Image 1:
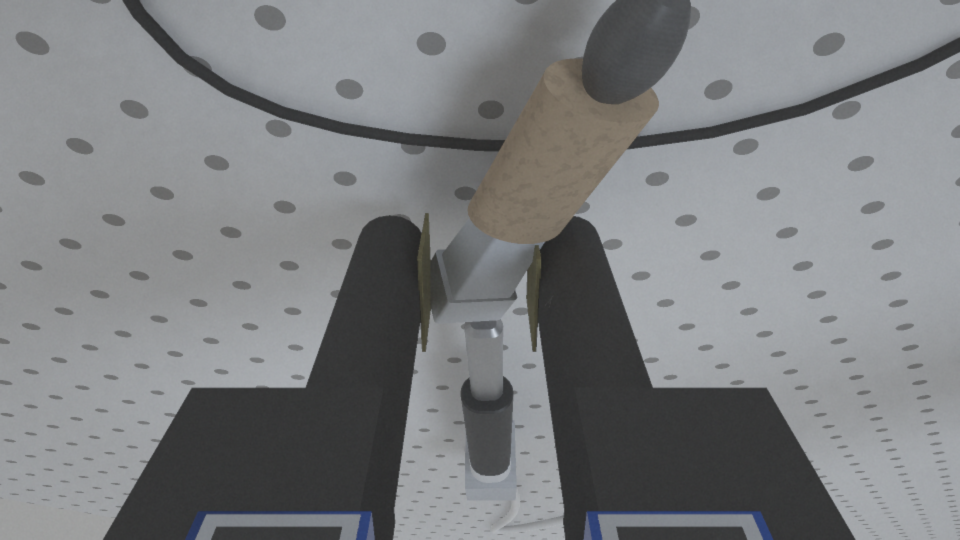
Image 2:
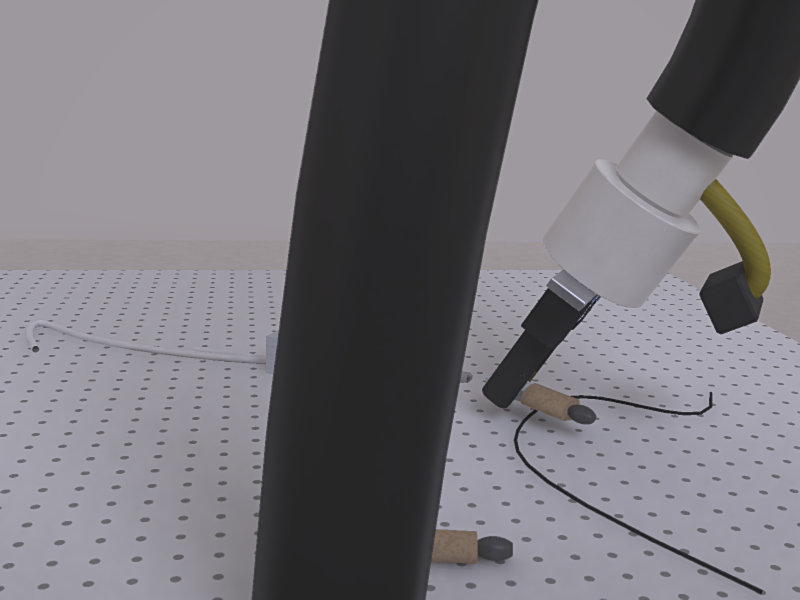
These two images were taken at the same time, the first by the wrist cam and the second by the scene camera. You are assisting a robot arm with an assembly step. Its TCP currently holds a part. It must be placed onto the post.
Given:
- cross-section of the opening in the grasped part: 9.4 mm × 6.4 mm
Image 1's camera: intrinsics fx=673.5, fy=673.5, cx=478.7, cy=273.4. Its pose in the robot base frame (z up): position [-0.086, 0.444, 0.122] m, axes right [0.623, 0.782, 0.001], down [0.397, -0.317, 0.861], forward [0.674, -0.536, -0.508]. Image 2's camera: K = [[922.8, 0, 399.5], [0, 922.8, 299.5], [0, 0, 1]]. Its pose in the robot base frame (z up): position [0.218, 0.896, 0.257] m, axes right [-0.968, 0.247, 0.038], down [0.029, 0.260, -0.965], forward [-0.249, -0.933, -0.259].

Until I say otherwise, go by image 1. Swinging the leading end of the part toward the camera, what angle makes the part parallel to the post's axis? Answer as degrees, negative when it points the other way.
-1
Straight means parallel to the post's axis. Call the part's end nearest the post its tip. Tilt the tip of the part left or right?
Right
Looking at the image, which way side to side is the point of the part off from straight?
Left
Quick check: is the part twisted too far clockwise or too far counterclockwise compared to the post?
counterclockwise
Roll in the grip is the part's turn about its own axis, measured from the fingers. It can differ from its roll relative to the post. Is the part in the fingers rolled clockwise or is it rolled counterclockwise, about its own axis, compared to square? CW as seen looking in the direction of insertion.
counterclockwise
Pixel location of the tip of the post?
[483, 323]
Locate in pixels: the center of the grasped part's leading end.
[461, 296]
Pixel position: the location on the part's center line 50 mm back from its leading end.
[568, 141]
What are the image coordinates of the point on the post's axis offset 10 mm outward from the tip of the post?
[482, 303]
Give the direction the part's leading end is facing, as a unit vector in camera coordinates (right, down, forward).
[-0.35, 0.51, 0.78]
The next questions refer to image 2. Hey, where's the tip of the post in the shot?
[471, 378]
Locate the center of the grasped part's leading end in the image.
[492, 379]
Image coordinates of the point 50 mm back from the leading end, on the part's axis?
[555, 404]
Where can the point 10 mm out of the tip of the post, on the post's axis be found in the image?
[485, 380]
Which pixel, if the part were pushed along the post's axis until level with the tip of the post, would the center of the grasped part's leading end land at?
[473, 375]
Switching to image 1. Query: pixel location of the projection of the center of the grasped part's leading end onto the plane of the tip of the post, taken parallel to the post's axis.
[464, 324]
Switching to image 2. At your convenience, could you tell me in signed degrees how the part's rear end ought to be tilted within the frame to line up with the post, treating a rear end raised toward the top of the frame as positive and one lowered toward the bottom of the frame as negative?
+10°
